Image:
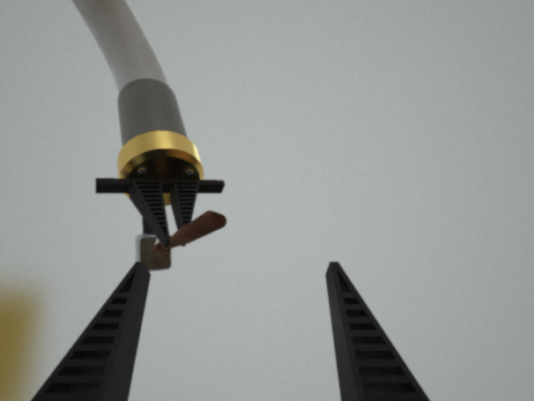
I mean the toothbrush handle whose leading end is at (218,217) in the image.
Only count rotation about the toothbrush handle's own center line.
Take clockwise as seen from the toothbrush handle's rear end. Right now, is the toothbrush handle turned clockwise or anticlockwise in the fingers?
anticlockwise
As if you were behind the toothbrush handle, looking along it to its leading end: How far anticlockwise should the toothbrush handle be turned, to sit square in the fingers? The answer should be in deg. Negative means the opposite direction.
-21
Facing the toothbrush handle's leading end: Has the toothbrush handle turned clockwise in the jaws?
yes
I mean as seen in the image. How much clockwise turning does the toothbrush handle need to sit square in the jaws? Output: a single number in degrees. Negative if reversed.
-21
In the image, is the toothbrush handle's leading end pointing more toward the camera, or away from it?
toward
